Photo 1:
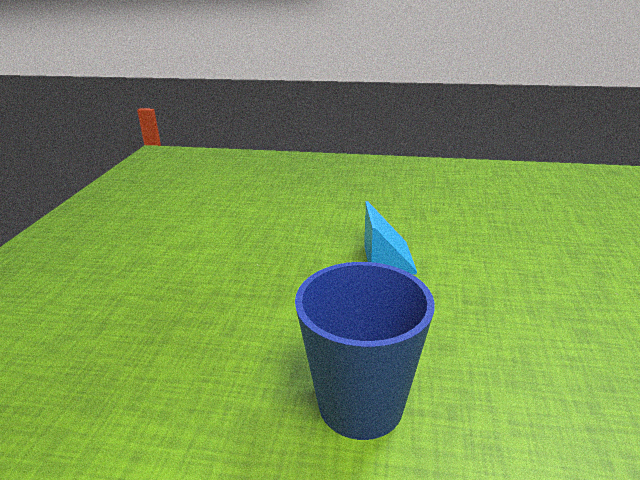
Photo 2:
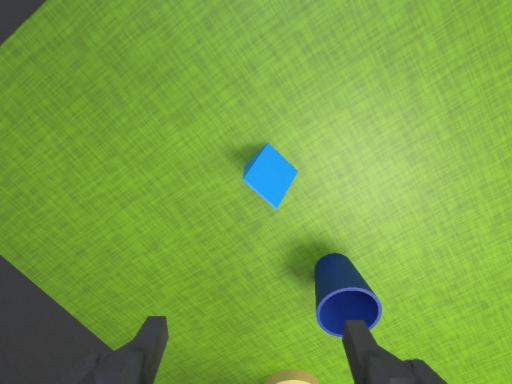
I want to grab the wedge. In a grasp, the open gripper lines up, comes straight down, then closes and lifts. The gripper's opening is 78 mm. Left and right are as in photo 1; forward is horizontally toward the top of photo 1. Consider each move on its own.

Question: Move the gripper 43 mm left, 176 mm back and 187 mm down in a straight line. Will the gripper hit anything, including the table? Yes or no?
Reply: Yes

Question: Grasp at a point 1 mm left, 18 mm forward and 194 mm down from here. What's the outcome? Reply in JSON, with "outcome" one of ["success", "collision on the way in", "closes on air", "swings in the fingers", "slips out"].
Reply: {"outcome": "slips out"}

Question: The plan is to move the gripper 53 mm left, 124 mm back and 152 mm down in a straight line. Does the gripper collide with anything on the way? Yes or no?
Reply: No

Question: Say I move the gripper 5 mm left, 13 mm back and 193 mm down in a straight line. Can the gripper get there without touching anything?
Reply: Yes
